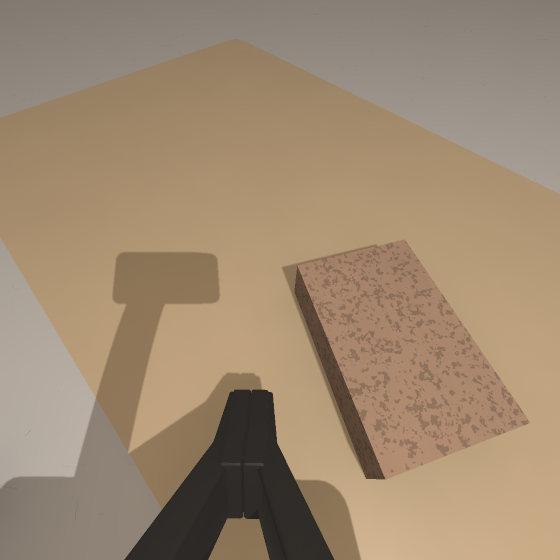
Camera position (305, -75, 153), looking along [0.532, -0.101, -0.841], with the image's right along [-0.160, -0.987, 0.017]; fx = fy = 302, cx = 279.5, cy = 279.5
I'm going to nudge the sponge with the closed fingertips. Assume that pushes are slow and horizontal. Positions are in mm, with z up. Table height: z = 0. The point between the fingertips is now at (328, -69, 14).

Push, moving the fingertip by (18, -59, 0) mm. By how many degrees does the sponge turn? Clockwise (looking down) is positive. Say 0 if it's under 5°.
0

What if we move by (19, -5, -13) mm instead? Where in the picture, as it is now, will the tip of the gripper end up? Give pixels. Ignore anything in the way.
(259, 375)

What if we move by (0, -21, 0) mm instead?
(300, 404)

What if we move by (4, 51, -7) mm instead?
(134, 426)

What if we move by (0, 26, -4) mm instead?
(191, 425)

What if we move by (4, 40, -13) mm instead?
(164, 423)
